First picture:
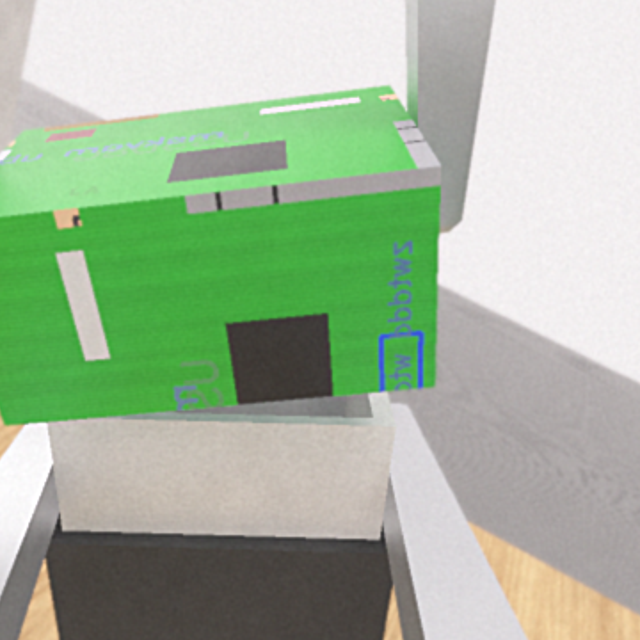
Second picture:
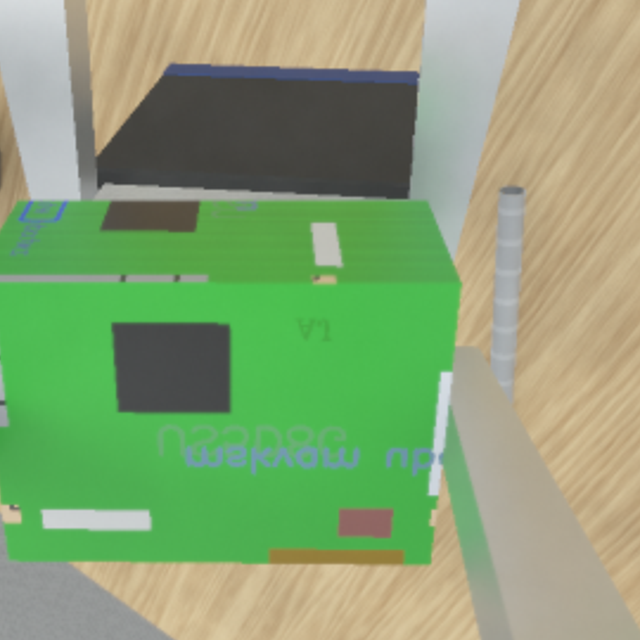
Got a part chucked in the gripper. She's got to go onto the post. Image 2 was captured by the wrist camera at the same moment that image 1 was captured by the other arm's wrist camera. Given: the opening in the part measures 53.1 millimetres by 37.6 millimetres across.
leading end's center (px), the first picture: (222, 333)
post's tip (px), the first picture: (226, 363)
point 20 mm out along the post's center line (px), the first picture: (226, 248)
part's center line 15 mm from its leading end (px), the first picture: (207, 239)
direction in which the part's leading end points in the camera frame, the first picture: [0.12, 0.81, 0.58]
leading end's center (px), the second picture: (223, 331)
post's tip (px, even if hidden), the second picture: (233, 349)
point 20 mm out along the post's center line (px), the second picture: (211, 418)
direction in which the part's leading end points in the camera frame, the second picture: [0.02, -0.49, 0.87]
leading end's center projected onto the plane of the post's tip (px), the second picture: (234, 301)
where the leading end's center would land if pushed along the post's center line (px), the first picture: (222, 389)
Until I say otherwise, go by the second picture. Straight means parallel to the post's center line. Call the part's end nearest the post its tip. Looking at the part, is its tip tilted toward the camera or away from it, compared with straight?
away
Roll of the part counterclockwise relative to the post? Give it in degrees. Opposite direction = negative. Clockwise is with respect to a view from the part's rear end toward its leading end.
0
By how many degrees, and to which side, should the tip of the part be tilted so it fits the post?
7° to the right
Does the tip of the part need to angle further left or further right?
Further right
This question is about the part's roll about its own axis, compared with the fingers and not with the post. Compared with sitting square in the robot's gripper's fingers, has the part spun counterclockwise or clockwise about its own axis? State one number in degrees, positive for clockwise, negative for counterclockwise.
0
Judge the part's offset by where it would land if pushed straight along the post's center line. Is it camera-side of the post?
Yes.
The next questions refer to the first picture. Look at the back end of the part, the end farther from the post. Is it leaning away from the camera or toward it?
Toward it
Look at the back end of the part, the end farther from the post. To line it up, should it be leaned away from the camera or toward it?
Away
